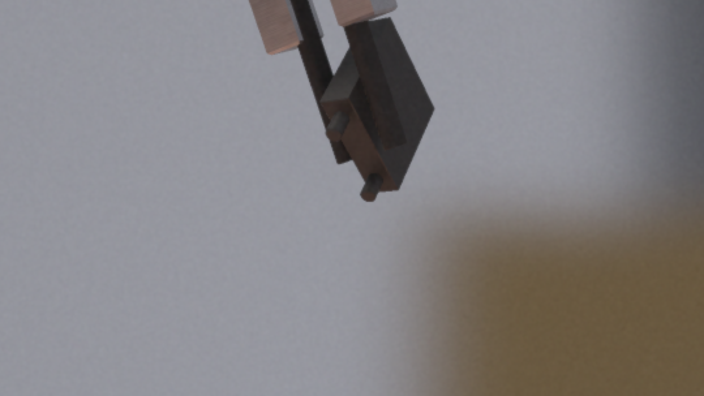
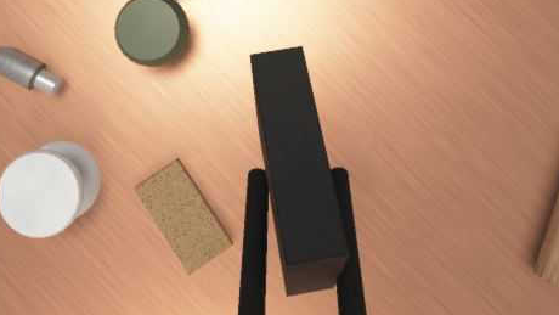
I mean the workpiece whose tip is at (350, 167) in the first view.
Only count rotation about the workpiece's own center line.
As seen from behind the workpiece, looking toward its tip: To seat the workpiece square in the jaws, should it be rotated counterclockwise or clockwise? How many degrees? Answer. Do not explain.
clockwise, 9°
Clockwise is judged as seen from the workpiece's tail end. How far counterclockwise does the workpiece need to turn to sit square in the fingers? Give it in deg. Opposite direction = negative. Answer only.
-9
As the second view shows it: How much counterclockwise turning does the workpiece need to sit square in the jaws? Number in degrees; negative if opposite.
-9
